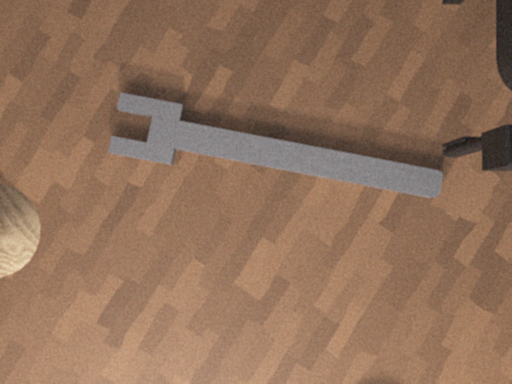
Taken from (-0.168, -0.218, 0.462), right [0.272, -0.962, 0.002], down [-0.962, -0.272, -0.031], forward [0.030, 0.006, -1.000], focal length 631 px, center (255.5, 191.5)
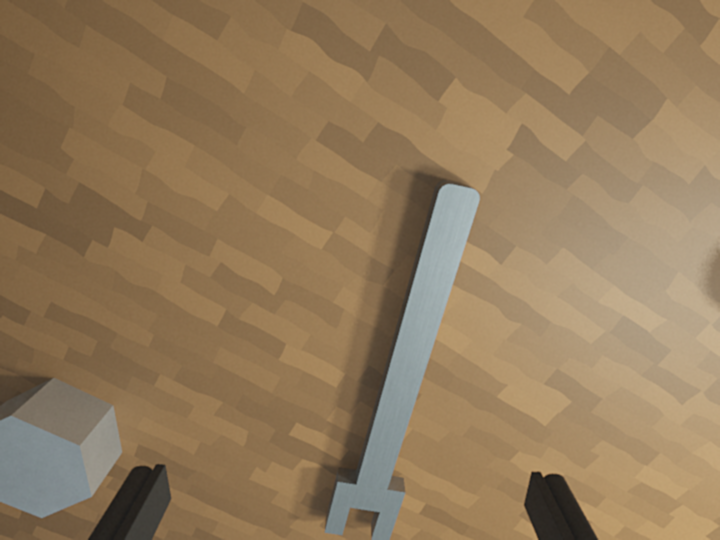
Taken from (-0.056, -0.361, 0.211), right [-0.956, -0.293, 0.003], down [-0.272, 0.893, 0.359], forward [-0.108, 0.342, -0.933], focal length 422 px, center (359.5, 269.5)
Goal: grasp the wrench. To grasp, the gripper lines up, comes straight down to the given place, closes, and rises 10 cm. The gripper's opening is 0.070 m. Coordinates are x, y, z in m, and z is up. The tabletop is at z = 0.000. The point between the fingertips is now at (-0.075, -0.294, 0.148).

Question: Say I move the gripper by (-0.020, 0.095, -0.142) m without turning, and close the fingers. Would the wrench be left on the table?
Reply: Yes.

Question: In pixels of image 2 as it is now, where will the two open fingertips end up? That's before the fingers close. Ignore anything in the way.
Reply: (281, 405) and (399, 408)

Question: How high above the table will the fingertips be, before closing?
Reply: 0.007 m

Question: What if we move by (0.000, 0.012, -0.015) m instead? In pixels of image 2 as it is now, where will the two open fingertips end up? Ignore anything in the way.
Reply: (188, 467) and (481, 472)

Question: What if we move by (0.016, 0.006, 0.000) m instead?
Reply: (82, 484) and (438, 491)

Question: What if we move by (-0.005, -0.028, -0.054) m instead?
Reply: (277, 263) and (514, 269)

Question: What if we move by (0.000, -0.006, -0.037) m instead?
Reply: (230, 351) and (485, 357)

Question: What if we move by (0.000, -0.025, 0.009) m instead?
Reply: (167, 411) and (617, 420)

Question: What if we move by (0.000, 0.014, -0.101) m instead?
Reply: (263, 309) and (426, 313)

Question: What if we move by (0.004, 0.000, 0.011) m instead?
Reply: (119, 531) and (531, 538)
